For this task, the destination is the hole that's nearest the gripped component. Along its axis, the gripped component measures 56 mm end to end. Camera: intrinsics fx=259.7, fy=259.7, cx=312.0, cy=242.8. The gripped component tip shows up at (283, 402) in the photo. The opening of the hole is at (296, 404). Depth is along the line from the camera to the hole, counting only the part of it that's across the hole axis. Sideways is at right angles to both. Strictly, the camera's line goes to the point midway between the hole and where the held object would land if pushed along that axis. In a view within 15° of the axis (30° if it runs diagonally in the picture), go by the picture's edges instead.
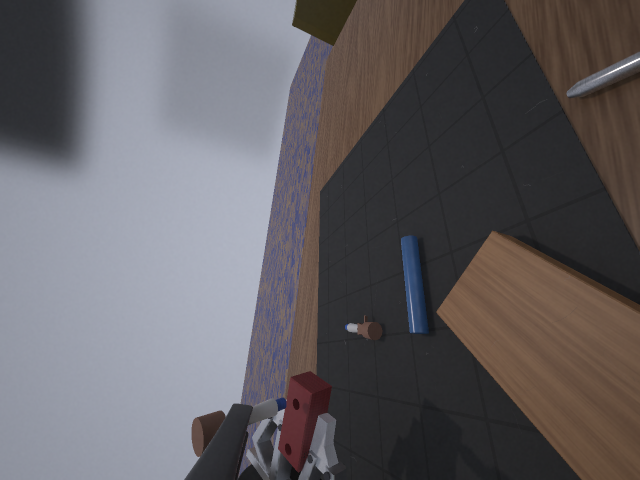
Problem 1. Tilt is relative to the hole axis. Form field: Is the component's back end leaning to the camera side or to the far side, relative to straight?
The back end leans 3° to the far side.
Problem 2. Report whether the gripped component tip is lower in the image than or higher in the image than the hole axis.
higher
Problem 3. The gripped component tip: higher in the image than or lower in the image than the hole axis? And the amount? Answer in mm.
higher, 3.5 mm
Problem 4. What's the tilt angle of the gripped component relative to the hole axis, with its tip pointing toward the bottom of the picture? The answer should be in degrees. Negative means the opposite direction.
0
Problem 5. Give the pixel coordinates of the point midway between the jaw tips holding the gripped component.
(241, 418)
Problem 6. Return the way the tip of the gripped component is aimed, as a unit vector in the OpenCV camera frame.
[0.73, 0.10, 0.67]
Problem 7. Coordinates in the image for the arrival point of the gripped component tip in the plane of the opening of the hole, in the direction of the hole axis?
(295, 398)
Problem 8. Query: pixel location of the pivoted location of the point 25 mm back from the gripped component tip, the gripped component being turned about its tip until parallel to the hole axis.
(251, 415)
